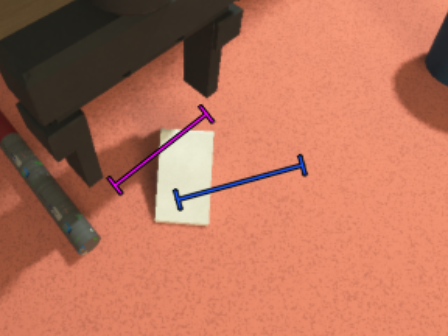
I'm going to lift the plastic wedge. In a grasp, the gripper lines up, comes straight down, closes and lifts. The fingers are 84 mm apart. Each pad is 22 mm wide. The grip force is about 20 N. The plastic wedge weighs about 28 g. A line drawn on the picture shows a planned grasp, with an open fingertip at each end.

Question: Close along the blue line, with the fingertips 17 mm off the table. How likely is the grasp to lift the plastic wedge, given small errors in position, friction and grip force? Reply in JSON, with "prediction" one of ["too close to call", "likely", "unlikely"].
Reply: {"prediction": "unlikely"}
